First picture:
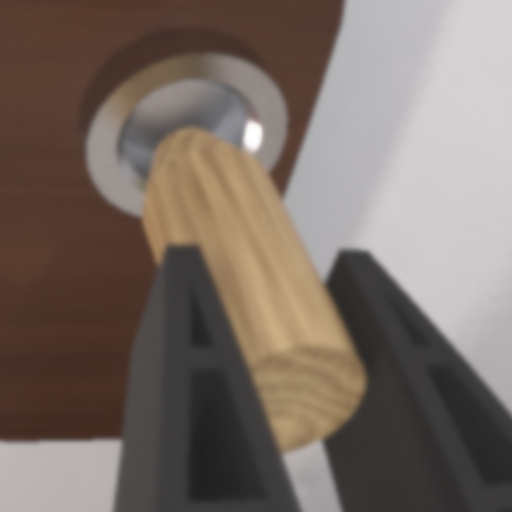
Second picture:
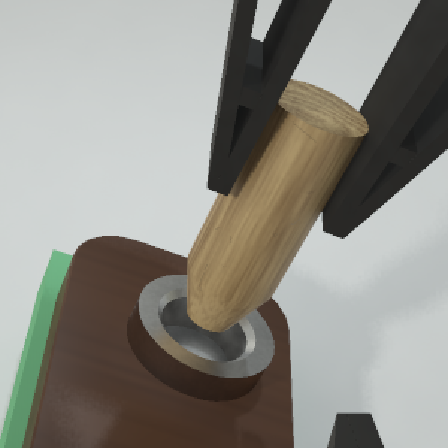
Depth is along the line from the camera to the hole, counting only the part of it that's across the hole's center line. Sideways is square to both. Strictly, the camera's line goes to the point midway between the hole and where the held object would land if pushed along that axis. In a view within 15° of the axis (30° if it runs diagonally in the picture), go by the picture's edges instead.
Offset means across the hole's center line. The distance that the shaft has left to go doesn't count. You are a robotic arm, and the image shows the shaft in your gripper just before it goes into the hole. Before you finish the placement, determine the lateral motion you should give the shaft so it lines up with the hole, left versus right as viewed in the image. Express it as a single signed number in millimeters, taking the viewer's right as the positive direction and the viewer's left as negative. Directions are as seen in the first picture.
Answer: +0.9 mm

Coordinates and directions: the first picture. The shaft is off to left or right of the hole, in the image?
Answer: Left

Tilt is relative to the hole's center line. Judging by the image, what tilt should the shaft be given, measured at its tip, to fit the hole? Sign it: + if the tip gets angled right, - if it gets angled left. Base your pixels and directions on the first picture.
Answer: 2°

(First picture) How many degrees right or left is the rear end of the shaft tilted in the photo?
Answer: 2° right.

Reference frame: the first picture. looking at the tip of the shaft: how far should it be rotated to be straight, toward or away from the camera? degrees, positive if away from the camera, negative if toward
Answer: -3°

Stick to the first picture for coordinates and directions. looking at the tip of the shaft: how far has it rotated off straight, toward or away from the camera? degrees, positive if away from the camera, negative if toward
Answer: +3°
